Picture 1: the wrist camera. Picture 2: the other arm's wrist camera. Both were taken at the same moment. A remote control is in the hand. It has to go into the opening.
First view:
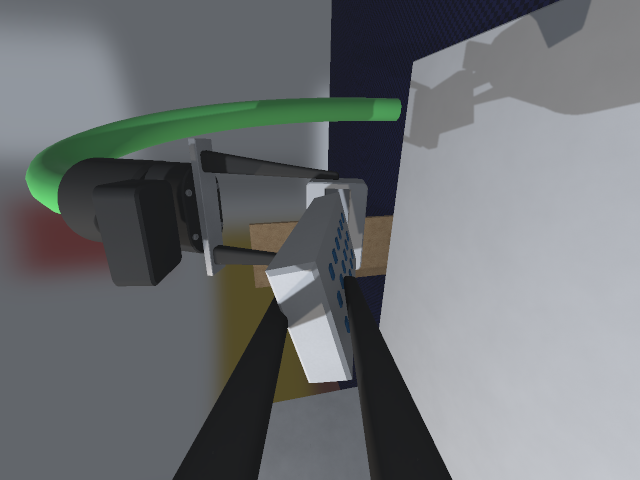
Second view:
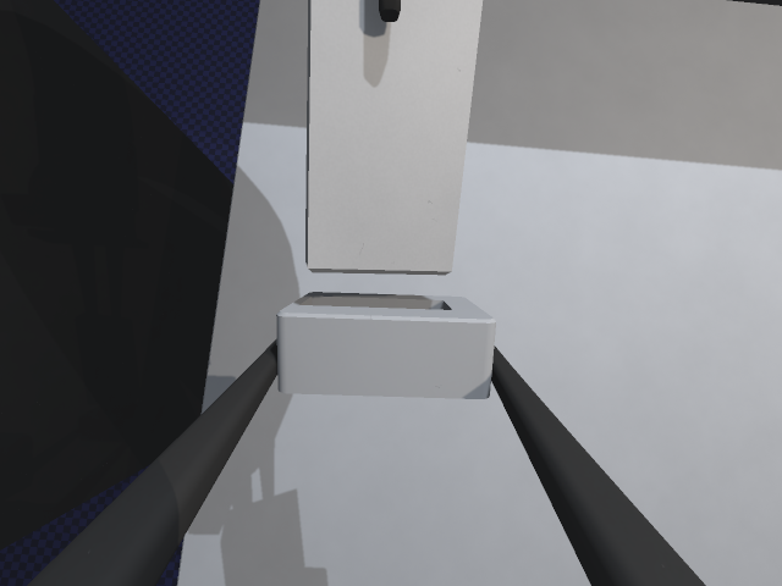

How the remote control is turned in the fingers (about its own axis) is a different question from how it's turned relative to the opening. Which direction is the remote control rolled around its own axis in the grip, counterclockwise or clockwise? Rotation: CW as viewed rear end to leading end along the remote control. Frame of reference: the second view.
Counterclockwise
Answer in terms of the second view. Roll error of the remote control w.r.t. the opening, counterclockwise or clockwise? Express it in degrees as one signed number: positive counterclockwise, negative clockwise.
17
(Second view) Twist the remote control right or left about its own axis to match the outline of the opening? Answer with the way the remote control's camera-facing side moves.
Left
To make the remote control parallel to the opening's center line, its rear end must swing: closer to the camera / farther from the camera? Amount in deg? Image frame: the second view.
4° farther
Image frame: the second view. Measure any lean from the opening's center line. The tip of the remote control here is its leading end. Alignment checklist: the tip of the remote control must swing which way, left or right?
right
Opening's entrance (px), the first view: (336, 223)
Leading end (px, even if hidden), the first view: (336, 228)
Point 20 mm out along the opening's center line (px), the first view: (335, 233)
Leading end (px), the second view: (378, 270)
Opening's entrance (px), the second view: (377, 302)
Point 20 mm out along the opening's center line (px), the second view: (378, 240)
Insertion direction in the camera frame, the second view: [-0.03, 0.99, 0.15]
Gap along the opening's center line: 10.5 mm
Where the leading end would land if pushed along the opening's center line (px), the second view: (377, 302)
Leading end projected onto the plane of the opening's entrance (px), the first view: (336, 223)
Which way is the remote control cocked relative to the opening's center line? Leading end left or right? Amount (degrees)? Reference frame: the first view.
4° right
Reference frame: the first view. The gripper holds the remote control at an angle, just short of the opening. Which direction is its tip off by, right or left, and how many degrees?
Right, 4 degrees
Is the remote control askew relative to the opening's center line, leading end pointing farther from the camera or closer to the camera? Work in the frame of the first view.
Closer
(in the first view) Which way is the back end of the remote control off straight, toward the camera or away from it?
Away from the camera, by 2°.
